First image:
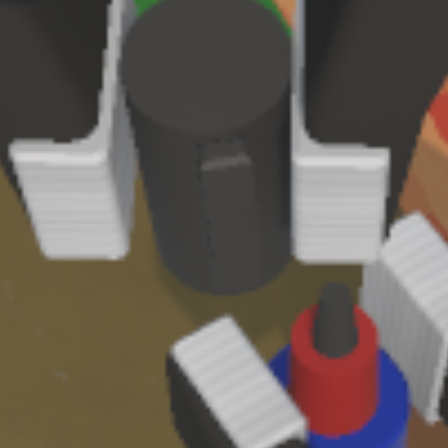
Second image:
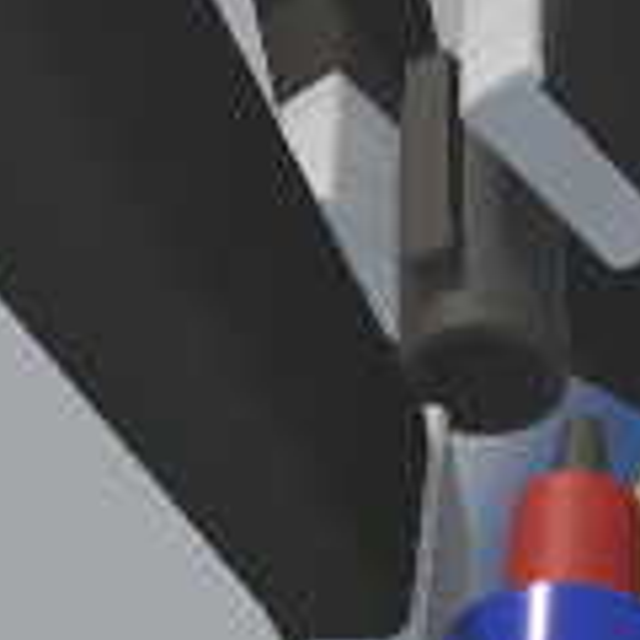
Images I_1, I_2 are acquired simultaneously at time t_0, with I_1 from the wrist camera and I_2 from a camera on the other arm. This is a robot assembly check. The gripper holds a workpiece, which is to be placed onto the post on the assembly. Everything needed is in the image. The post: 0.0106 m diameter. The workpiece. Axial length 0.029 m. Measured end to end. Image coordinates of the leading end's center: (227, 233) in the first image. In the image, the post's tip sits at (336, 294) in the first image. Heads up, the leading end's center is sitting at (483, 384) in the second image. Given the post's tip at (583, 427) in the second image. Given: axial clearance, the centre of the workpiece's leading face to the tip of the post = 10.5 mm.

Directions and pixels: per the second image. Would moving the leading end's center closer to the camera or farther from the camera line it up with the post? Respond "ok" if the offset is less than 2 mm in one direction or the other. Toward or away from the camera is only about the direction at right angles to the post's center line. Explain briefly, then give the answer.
The second image: leading end at (483, 384), post at (583, 427)
The first image: leading end at (227, 233), post at (336, 294)
Let g be the gap along the axis, d the offset away from the second image's camera, and s the offset to the right in the second image
s ≈ -8.0 mm
In the second image it looks 2.8 mm out along the axis: 0.72 g - 0.69 d - 0.03 s = 2.8
In the first image it looks 5.6 mm out along the axis: 0.55 g + 0.61 d + 0.57 s = 5.6
Solving: g = 10.5 mm, d = 7.2 mm
Answer: closer

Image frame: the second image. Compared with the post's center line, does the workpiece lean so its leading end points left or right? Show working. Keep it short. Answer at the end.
Leading end at (483, 384)
20 mm back along its center line: (480, 199)
If it were straight, that would be at (500, 217)
The difference has a component of 20.9 px left
At about 11.65 px/mm, that's 20.9 / 11.65 = 1.8 mm
Its tail end leans asin(1.8 / 20) = 5° that way, so its leading end points right
Answer: right

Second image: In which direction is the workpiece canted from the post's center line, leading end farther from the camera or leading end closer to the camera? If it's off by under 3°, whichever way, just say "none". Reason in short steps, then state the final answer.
Leading end at (483, 384)
20 mm back along its center line: (480, 199)
If it were straight, that would be at (500, 217)
The difference has a component of 16.8 px closer to the camera
At about 9.37 px/mm, that's 16.8 / 9.37 = 1.8 mm
Its tail end leans asin(1.8 / 20) = 5° that way, so its leading end points farther from the camera
Answer: farther
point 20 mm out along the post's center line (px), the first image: (339, 174)
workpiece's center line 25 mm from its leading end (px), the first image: (209, 87)
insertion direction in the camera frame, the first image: [0.00, 0.54, 0.84]
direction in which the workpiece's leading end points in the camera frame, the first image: [0.00, 0.43, 0.90]
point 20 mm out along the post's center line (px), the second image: (594, 244)
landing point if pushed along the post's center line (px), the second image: (473, 483)
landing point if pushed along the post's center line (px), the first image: (231, 292)
